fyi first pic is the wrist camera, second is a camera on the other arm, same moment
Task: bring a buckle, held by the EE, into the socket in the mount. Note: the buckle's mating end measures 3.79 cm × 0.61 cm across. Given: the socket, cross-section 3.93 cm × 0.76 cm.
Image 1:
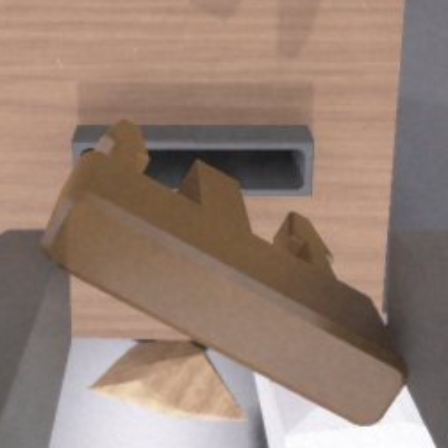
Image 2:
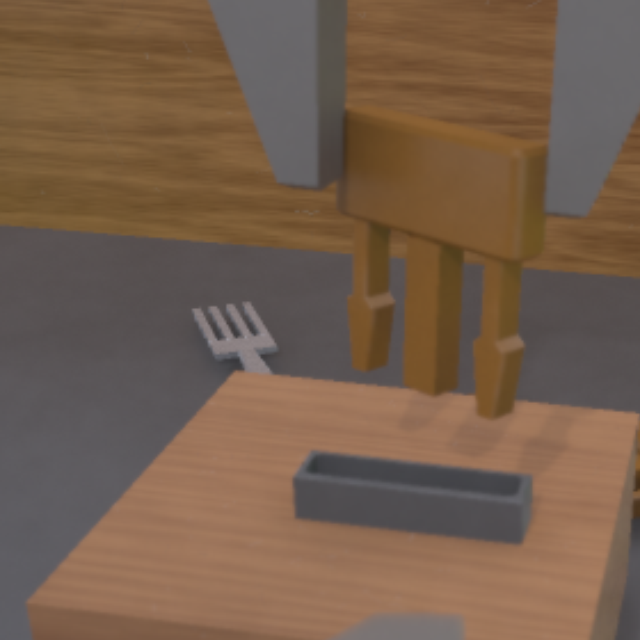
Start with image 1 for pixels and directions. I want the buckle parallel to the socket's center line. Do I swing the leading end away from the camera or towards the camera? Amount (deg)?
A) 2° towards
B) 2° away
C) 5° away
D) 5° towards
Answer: D
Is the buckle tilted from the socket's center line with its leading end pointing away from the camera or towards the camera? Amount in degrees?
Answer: away, 5°
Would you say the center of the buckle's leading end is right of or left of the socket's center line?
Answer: right
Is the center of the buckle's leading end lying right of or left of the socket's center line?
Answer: right
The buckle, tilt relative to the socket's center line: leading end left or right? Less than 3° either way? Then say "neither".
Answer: neither
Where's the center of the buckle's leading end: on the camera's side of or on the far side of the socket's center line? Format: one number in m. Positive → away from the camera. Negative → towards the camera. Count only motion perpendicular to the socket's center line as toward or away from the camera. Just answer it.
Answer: -0.0032
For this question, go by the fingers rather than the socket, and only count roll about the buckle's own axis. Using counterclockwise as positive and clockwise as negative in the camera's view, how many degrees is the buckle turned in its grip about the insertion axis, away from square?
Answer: -29°
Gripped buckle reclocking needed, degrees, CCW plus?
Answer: +29°
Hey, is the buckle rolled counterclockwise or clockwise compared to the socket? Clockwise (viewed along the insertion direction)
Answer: clockwise
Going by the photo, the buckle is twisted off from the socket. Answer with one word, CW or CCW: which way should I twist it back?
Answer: CCW
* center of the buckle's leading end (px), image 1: [207, 185]
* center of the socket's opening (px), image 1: [191, 169]
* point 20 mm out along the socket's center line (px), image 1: [192, 215]
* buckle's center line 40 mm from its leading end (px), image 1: [223, 290]
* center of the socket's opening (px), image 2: [413, 474]
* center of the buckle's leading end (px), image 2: [430, 388]
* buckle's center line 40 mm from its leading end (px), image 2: [438, 164]
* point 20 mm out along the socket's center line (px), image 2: [412, 375]
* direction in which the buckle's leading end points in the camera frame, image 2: [-0.08, 0.92, 0.39]
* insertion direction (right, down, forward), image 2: [-0.04, 0.88, 0.47]
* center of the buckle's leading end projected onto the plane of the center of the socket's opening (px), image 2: [430, 467]
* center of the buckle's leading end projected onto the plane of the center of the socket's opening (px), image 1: [205, 151]
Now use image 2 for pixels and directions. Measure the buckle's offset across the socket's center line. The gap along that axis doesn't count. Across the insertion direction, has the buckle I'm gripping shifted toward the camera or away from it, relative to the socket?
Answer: It has shifted away from the camera.
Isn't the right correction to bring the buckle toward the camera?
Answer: Yes
